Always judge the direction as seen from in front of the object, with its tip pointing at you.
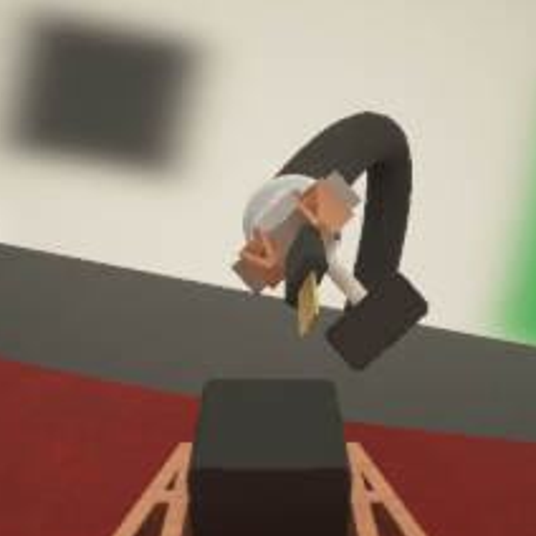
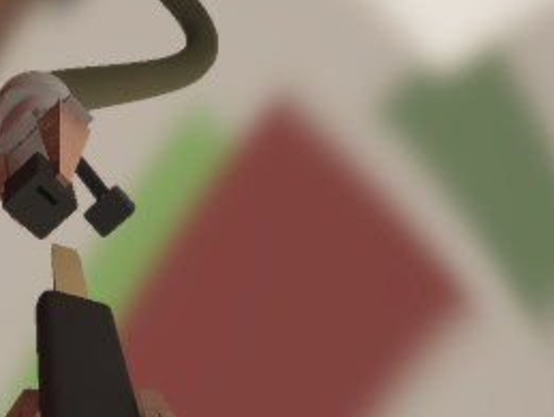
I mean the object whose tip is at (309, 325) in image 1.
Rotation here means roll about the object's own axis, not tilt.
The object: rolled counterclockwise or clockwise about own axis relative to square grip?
Counterclockwise
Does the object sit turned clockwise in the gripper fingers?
No
